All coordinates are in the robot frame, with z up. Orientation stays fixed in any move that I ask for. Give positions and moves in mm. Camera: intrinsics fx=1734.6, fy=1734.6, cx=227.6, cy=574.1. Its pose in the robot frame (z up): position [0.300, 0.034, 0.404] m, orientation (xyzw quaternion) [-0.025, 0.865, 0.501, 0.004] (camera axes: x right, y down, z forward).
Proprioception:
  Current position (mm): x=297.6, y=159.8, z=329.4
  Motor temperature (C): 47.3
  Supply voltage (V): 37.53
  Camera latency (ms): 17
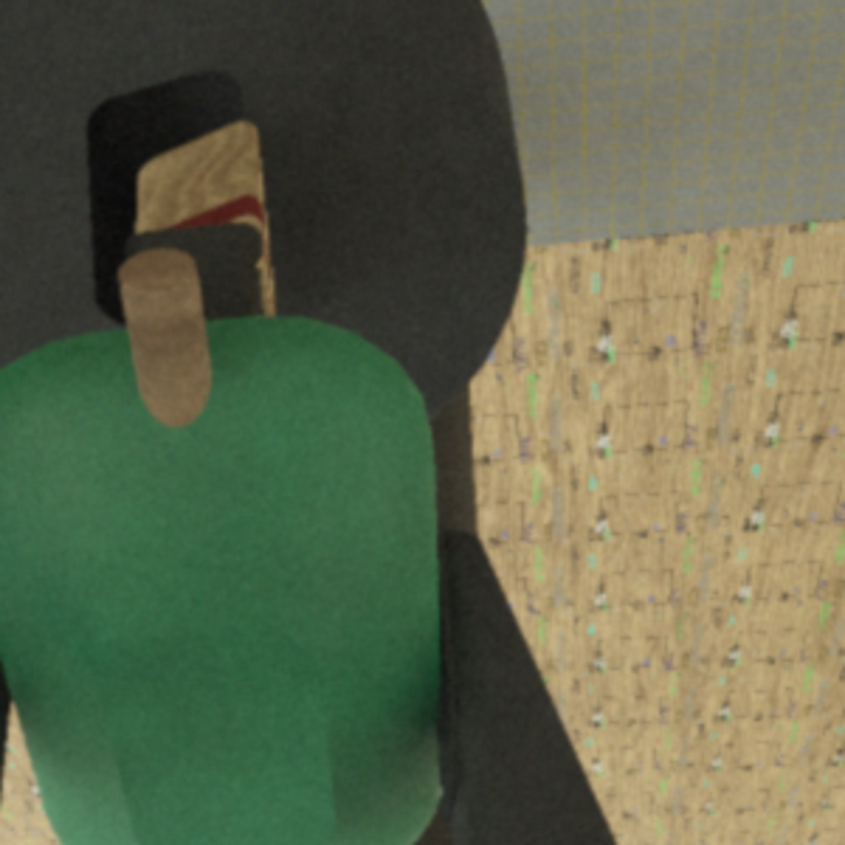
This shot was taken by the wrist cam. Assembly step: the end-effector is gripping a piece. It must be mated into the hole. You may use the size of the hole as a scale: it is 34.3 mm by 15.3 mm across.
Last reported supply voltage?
37.53 V
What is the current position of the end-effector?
x=297.6, y=159.8, z=329.4
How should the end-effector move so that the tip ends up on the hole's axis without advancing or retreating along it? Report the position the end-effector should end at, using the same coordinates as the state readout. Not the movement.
x=302.5, y=159.1, z=329.2
